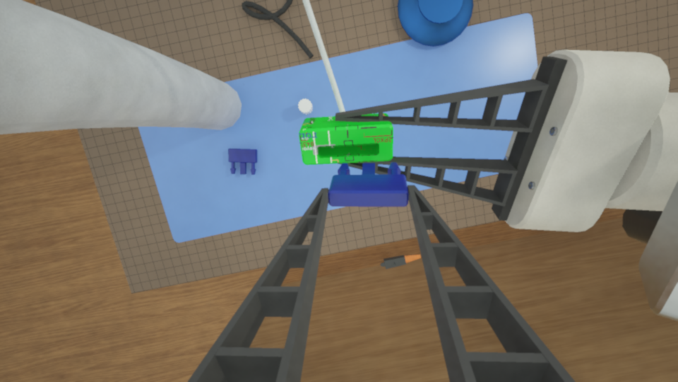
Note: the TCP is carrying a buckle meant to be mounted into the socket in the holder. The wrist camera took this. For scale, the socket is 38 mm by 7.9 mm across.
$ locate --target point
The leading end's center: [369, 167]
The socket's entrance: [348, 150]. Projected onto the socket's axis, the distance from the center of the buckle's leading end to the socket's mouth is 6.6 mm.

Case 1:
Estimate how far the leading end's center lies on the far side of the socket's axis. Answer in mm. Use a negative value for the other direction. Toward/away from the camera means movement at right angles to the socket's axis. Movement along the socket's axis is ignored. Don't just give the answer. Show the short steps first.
Leading end at [369, 167], socket at [348, 150]
Gap along the axis ≈ 6.6 mm
Pushed straight in, it lands at [368, 163]
Its miss has a component of 13.9 px to the far side
Scale that way ≈ 1.48 px/mm
Offset = 13.9 / 1.48 = 9.4 mm
Answer: 9.4

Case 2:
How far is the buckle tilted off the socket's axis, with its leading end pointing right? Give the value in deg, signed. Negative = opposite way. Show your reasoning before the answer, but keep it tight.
Leading end at [369, 167]
30 mm back along its center line: [367, 193]
If it were straight, that would be at [372, 192]
The difference has a component of 4.3 px left
At about 1.92 px/mm, that's 4.3 / 1.92 = 2.2 mm
Its back end leans asin(2.2 / 30) = 4° that way, so its leading end points right
Answer: 4

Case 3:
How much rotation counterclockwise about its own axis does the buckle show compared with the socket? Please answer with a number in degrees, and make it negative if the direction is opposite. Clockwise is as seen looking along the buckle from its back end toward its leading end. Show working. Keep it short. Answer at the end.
Across its leading end, its midline runs from [342, 168] to [396, 167]
Matched to the socket, that would run from [342, 168] to [396, 167]
So it's rolled about 0°
Answer: 0
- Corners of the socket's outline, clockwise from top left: [316, 146], [379, 142], [379, 154], [318, 158]
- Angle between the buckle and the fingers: 2°
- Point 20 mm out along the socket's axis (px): [348, 164]
